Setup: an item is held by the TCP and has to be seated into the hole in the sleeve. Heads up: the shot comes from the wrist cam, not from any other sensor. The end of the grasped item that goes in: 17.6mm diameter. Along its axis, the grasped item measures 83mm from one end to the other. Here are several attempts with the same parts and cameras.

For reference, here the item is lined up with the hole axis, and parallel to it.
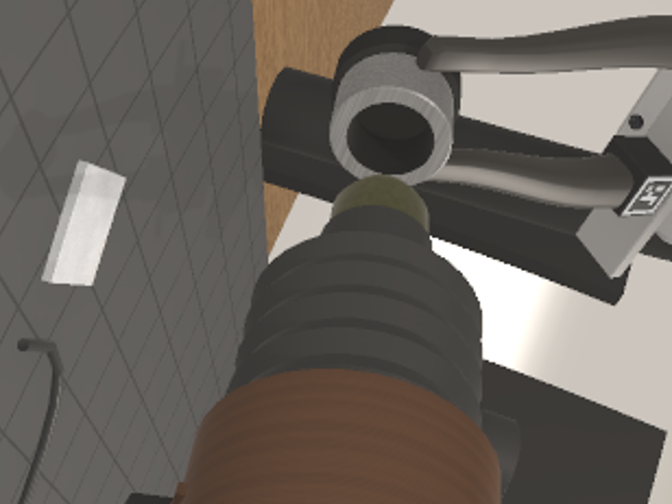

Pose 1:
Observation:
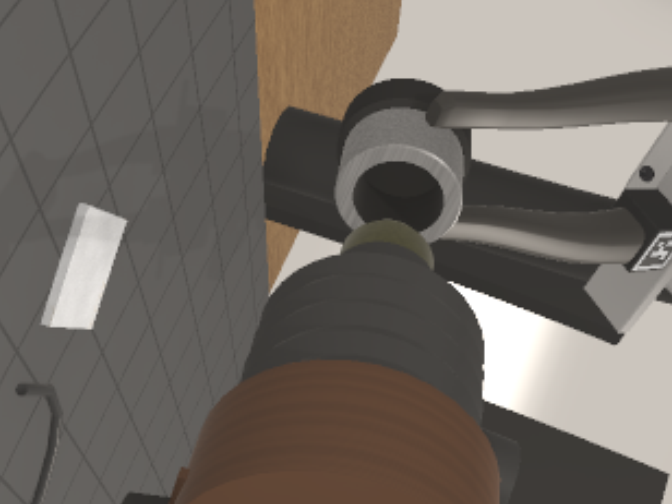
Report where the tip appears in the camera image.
[388, 249]
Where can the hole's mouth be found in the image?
[398, 199]
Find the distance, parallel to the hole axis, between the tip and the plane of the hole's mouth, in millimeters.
9.2 mm

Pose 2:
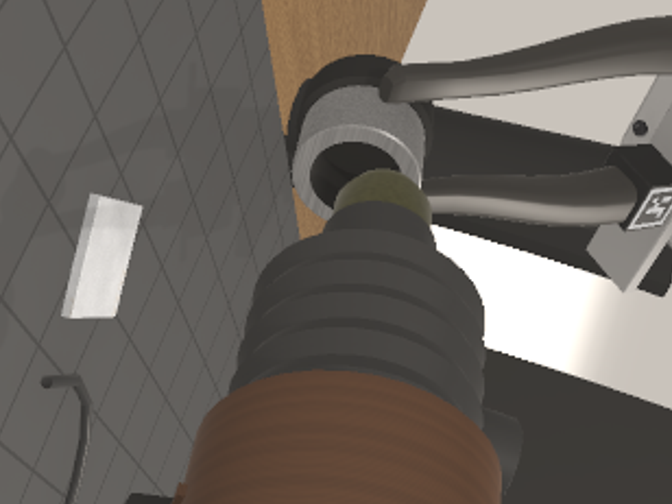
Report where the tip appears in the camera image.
[385, 197]
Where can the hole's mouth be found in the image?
[356, 179]
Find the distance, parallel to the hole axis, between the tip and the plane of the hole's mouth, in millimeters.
7.6 mm

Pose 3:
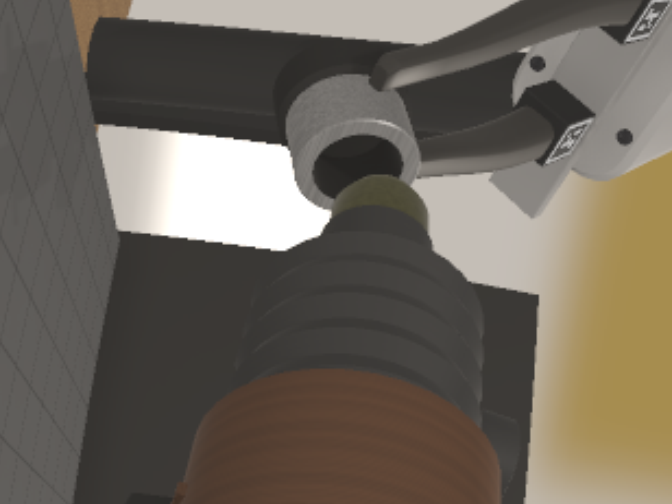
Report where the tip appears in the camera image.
[382, 203]
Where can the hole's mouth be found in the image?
[358, 169]
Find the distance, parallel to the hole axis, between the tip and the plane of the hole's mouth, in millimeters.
12.5 mm

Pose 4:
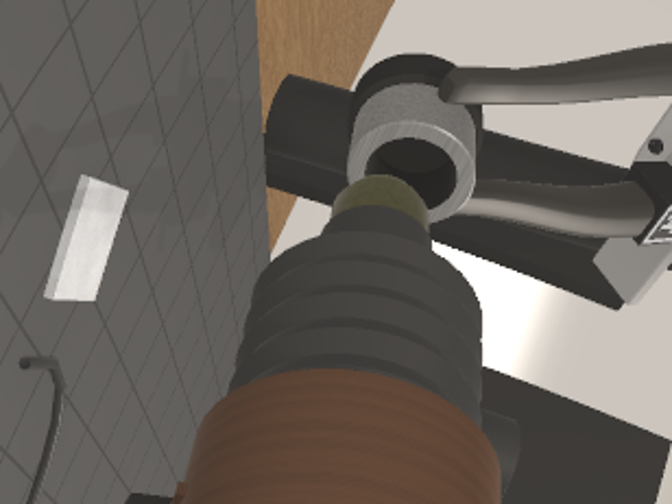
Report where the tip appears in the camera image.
[382, 203]
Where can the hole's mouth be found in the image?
[410, 175]
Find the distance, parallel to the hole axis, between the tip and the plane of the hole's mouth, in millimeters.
10.6 mm

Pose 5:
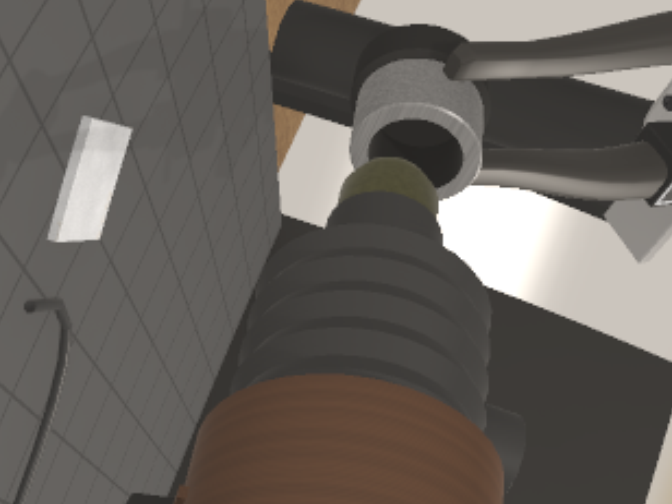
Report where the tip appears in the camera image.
[391, 185]
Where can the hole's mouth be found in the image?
[415, 156]
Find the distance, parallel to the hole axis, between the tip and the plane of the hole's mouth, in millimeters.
8.6 mm

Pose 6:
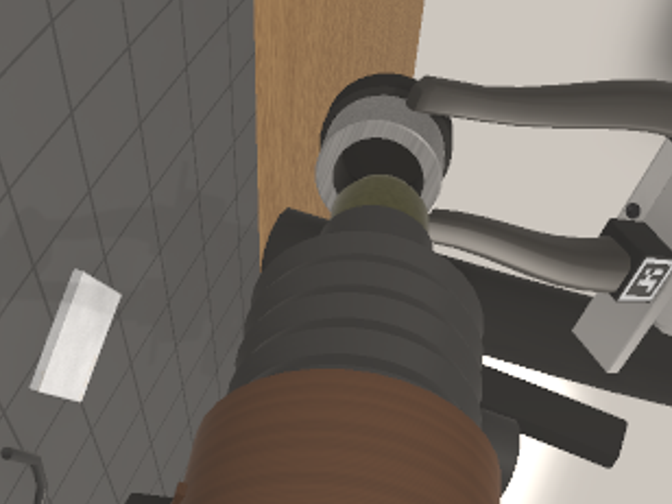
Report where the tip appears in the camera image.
[382, 203]
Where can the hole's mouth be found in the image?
[378, 179]
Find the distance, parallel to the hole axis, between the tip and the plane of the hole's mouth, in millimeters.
11.4 mm
